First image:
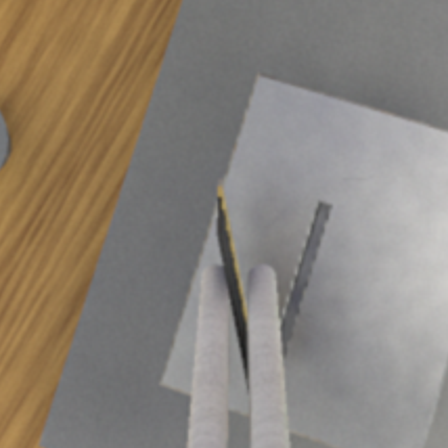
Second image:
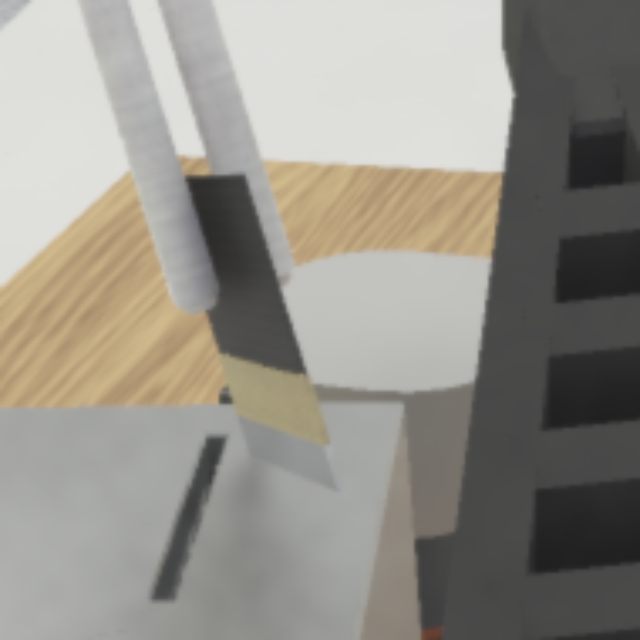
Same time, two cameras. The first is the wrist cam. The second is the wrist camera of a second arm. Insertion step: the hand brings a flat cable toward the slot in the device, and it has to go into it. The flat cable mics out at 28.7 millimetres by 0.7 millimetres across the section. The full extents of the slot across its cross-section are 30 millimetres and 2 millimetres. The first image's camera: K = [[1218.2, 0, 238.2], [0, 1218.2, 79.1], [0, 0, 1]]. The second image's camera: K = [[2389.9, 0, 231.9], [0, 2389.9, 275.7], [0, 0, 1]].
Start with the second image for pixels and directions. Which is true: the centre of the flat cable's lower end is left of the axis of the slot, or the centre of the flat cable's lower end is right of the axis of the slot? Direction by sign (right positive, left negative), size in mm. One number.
9.5
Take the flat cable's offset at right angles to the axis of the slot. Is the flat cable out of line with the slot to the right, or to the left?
right
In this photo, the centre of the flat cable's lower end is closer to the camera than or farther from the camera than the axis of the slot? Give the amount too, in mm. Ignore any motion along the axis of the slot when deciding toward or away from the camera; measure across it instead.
Closer, 3.6 mm
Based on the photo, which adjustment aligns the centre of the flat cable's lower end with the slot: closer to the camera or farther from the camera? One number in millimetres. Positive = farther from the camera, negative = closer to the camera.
3.6
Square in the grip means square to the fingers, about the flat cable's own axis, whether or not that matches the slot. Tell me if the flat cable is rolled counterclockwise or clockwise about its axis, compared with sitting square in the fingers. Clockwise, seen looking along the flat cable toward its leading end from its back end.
Counterclockwise
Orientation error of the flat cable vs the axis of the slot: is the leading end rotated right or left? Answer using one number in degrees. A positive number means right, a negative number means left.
12
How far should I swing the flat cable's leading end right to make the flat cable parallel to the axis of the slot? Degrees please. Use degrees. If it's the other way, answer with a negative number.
-12
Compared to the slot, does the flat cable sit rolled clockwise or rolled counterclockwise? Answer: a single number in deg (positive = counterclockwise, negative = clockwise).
27
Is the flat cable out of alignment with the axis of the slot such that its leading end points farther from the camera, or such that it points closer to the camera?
Closer
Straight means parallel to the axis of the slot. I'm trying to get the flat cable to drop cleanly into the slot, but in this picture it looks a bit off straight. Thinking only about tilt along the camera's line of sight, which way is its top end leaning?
Away from the camera
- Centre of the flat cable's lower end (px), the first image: [237, 263]
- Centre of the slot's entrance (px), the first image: [297, 291]
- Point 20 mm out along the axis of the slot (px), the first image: [280, 298]
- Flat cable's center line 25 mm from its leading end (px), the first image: [237, 323]
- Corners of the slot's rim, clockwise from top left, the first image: [319, 202], [330, 205], [275, 382], [263, 378]
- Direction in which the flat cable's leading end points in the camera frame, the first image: [0.00, -0.19, 0.98]
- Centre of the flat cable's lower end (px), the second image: [294, 471]
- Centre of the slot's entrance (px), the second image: [190, 511]
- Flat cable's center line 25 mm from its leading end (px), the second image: [209, 199]
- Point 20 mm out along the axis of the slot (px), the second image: [167, 309]
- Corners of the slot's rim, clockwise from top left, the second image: [206, 434], [226, 434], [172, 600], [149, 600]
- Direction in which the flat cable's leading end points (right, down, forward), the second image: [0.30, 0.95, 0.11]
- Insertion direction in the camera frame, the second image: [0.09, 0.91, 0.40]
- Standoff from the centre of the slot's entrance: 5.0 mm
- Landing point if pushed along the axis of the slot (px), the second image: [299, 520]
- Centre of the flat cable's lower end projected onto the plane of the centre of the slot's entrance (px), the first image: [242, 262]
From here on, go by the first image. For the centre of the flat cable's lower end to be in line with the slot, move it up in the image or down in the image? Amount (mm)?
Down, 4.7 mm
